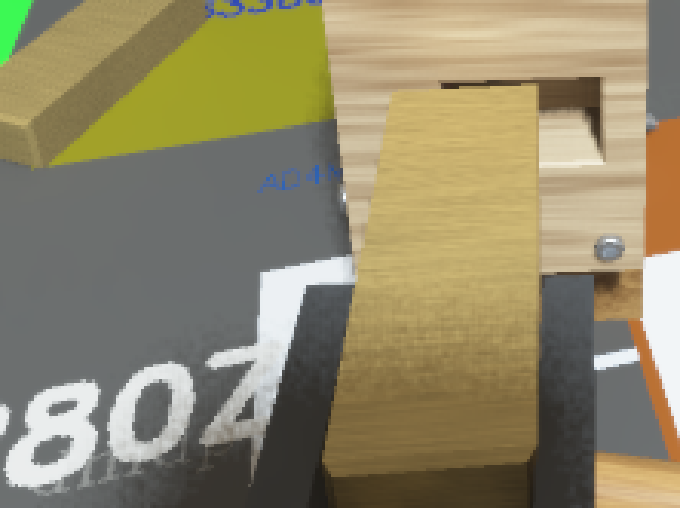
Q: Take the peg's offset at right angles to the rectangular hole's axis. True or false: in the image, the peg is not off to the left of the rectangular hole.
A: False
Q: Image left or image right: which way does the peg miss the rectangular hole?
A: Image left
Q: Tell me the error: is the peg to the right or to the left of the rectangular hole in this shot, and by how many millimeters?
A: To the left, 8 millimeters
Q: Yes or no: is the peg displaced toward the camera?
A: Yes
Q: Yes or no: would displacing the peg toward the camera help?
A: No
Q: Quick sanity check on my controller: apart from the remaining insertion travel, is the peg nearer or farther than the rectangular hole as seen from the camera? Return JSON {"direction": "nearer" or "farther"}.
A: {"direction": "nearer"}
